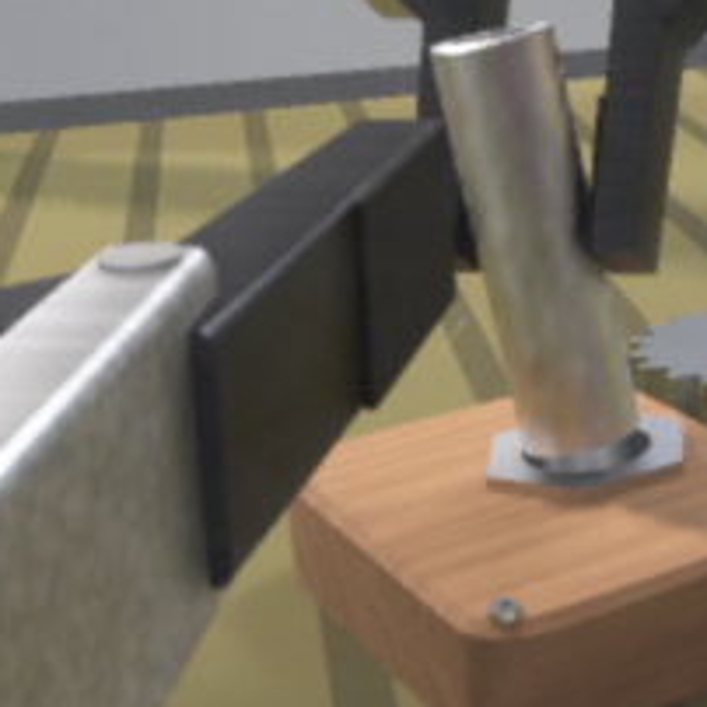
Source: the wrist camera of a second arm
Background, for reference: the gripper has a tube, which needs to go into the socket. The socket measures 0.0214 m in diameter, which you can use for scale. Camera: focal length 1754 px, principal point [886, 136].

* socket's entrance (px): [586, 446]
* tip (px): [582, 433]
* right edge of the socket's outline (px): [651, 440]
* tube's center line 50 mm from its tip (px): [515, 140]
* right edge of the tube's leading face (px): [640, 419]
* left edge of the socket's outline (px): [521, 453]
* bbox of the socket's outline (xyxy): [521, 423, 651, 472]
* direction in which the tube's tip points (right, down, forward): [0.18, 0.97, 0.18]
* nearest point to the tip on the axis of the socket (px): [585, 431]
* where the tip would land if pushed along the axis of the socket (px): [583, 449]
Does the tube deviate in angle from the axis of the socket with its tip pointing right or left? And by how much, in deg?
right, 8°
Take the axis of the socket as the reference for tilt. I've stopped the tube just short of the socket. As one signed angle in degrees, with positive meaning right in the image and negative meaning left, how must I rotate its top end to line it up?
8°
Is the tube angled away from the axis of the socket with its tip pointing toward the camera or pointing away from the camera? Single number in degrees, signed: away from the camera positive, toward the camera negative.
-3
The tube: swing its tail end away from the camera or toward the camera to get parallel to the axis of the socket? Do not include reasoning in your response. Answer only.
toward
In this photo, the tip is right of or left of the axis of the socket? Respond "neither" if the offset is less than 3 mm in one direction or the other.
neither
